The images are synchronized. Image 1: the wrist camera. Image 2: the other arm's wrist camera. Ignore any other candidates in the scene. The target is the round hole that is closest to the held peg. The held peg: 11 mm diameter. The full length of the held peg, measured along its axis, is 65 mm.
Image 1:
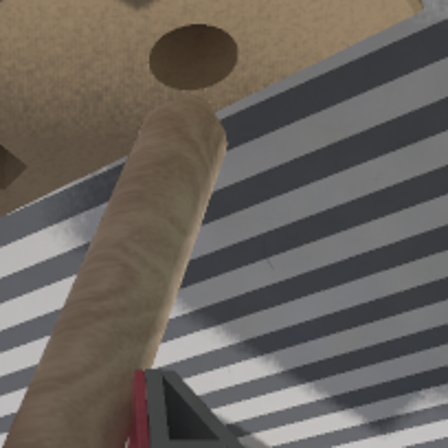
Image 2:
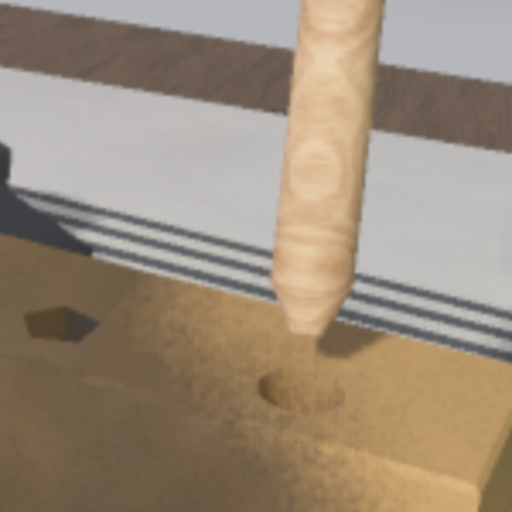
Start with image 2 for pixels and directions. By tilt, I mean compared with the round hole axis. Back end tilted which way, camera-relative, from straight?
Away from the camera.
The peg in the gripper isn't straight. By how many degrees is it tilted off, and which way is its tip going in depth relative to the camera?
22°, tip toward the camera
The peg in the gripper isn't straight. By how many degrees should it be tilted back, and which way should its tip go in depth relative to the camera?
22°, tip away from the camera
